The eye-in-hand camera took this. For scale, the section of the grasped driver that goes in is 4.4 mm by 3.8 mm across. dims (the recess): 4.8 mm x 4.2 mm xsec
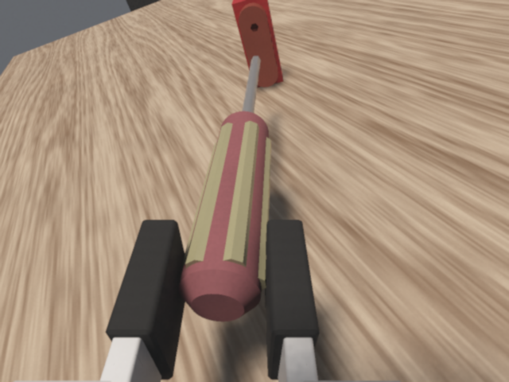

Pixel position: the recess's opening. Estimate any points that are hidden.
(254, 27)

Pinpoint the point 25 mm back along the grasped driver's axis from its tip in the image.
(252, 80)

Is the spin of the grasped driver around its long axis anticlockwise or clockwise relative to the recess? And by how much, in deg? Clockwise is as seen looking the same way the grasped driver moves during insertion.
Can't tell exactly from this view: probably between 41.0° clockwise and 11.0° clockwise. I'd look again from closer, or from another side.

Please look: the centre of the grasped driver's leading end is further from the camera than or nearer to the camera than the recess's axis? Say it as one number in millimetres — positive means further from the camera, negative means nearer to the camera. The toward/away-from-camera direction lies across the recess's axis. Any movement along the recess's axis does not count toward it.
3.4

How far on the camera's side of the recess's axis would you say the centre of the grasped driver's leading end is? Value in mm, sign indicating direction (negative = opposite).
-3.4

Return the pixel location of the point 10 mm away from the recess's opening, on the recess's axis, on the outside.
(254, 32)

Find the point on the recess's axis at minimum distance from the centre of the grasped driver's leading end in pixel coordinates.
(252, 52)

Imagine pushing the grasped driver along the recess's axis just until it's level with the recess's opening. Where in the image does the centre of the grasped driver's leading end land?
(257, 34)

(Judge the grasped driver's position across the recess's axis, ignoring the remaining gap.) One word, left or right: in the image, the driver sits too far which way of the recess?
right

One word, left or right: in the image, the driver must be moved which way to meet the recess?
left

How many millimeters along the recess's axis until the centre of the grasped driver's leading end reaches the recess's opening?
40.8 mm

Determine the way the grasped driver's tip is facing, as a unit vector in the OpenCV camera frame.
[0.06, -0.66, 0.75]

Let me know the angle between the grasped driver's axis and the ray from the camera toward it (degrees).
19.3
